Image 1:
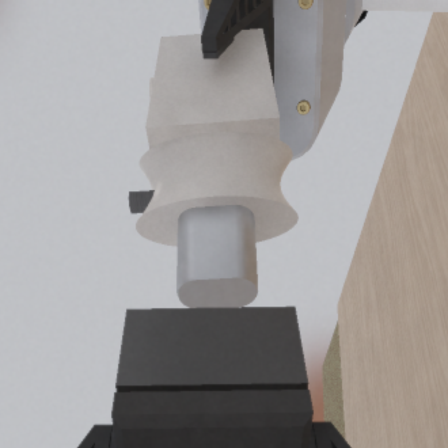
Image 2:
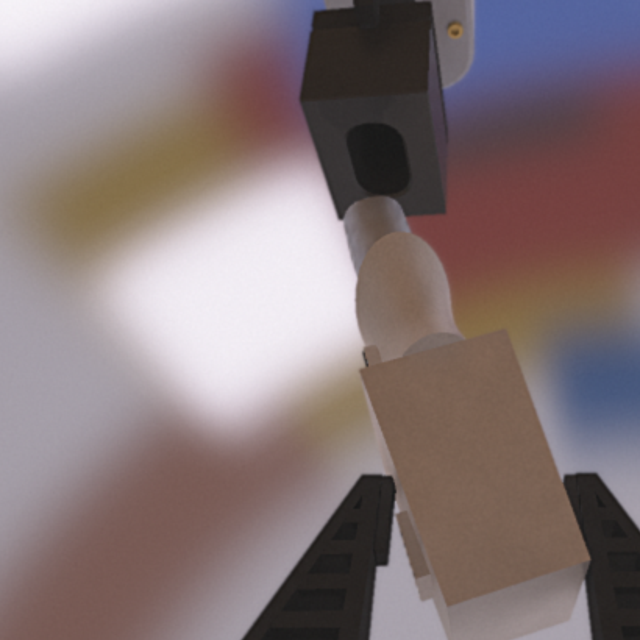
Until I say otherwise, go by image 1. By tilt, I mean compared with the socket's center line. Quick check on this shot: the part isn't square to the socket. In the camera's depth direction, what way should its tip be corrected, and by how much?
Toward the camera, 18°

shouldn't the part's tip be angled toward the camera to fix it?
yes

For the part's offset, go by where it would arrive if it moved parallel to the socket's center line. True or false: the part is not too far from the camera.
True

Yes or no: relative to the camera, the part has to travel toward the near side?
No

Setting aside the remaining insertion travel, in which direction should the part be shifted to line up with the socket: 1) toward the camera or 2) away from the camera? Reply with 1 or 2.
2

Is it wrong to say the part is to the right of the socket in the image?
No

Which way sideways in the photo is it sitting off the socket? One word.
right
